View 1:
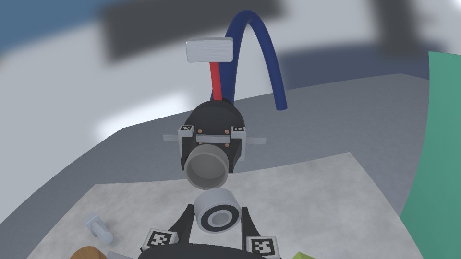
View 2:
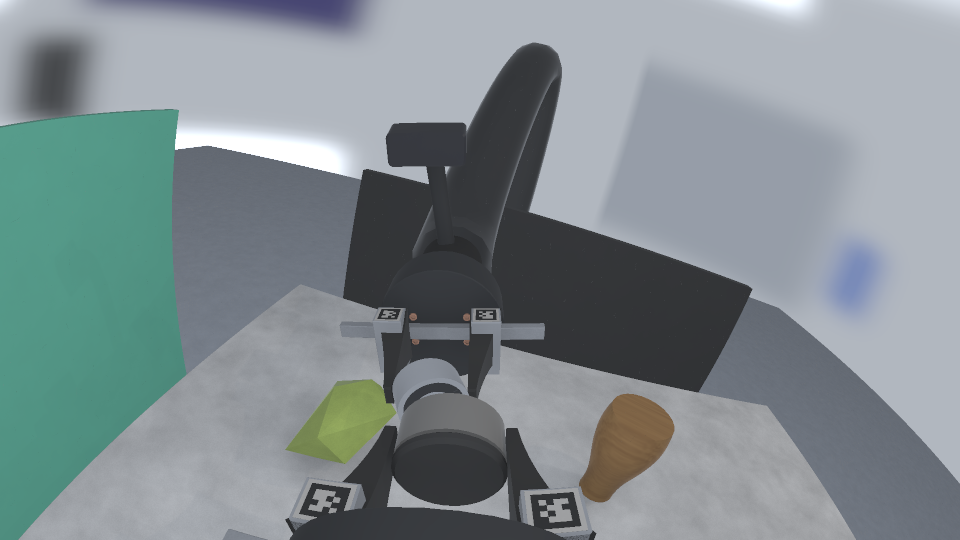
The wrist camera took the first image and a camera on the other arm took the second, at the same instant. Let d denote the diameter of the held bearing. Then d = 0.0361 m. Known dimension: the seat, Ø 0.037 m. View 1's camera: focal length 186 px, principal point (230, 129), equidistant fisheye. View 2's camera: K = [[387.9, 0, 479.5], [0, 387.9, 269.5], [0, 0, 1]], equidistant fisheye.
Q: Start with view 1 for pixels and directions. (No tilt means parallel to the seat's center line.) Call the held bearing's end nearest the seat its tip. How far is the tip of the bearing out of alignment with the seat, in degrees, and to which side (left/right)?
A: 19 degrees, left

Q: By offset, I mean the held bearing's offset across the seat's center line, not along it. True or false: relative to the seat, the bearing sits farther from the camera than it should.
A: True

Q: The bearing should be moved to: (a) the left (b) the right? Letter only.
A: a
